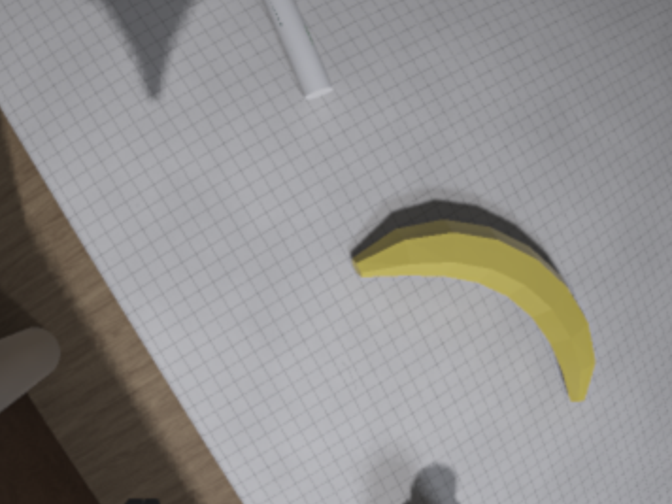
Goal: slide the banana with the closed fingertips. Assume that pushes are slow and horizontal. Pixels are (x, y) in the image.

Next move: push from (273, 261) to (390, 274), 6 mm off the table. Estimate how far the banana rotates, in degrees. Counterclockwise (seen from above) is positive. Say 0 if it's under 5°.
0
